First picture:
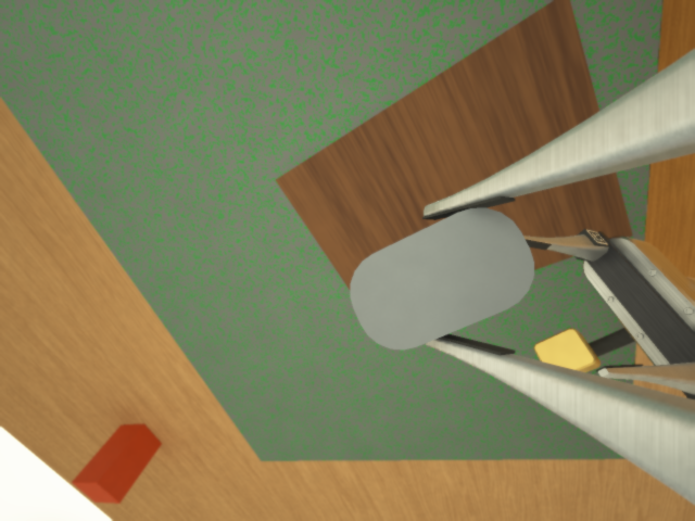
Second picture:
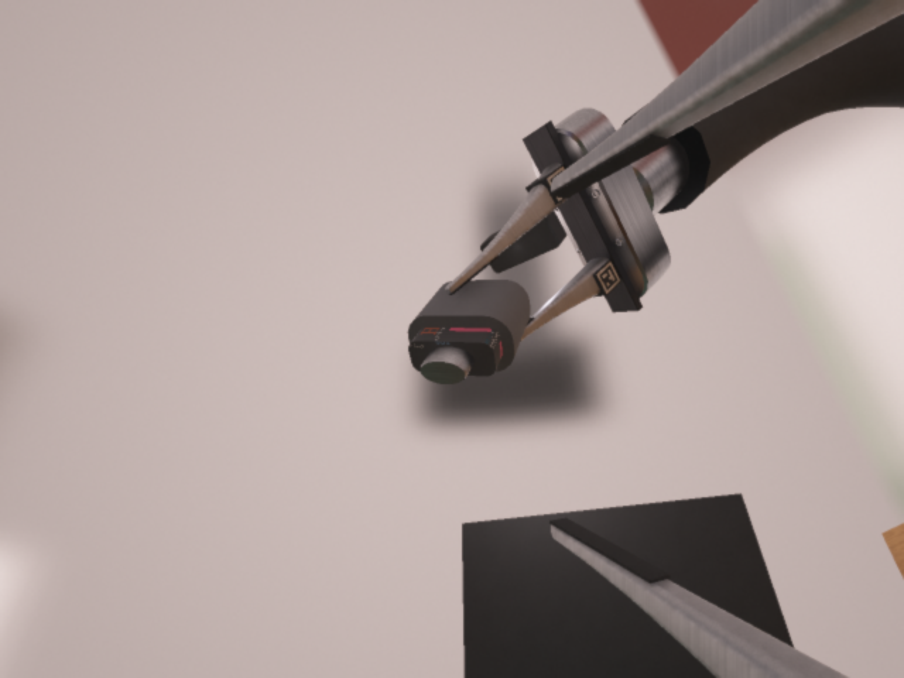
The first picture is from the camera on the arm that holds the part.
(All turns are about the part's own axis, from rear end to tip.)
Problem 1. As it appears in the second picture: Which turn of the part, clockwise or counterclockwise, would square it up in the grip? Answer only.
Counterclockwise
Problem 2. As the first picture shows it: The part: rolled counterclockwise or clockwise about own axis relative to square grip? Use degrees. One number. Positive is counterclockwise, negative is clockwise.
25
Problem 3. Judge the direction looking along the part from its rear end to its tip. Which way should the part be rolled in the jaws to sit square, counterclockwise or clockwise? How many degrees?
Clockwise, 25 degrees
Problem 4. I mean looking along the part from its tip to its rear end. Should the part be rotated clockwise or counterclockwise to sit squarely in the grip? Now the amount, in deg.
Counterclockwise, 25 degrees
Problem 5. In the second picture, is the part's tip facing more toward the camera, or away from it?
Toward
